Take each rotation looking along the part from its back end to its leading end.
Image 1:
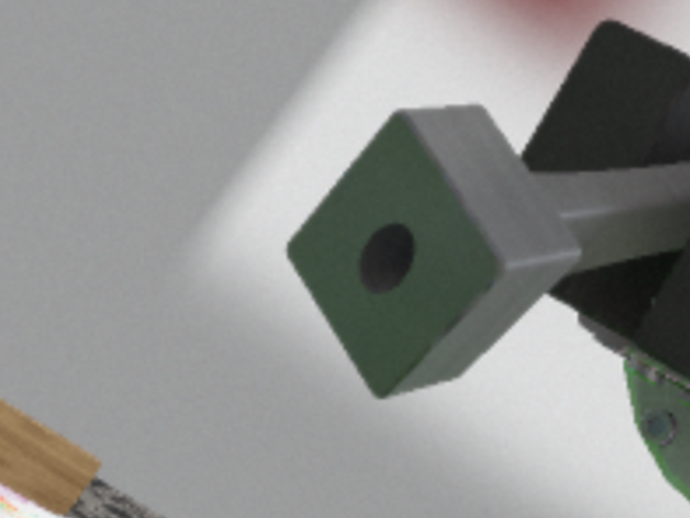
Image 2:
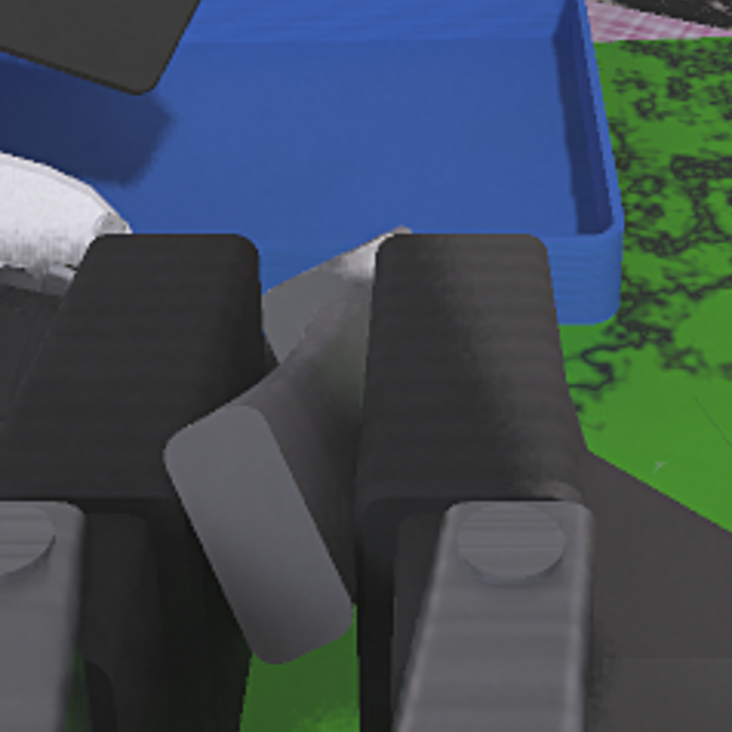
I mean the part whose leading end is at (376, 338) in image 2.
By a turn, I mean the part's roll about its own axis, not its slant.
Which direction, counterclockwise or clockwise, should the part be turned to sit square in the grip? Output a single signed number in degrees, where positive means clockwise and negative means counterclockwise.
25.7
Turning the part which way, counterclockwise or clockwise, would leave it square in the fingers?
clockwise
